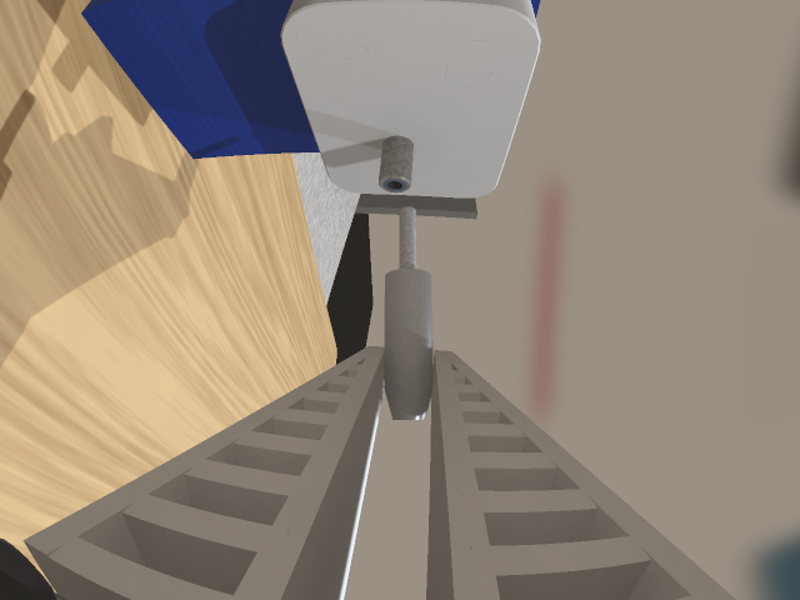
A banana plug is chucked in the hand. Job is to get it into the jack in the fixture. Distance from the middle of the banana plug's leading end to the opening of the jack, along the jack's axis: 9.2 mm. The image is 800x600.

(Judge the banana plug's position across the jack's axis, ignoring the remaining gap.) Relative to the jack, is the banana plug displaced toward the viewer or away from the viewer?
Toward the viewer
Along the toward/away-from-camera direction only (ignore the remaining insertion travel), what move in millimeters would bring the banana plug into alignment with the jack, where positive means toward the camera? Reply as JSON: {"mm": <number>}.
{"mm": -4.5}
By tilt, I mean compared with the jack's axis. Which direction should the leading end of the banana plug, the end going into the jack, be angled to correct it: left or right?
right
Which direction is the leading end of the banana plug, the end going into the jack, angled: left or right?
left
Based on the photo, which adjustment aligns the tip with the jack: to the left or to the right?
left
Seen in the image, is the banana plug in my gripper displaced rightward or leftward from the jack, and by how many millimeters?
Rightward, 3.7 mm
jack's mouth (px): (394, 185)
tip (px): (407, 208)
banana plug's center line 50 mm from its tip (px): (408, 416)
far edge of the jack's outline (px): (394, 189)
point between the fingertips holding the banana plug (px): (409, 369)
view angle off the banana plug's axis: 61°
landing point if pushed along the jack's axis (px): (409, 177)
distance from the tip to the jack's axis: 5.8 mm
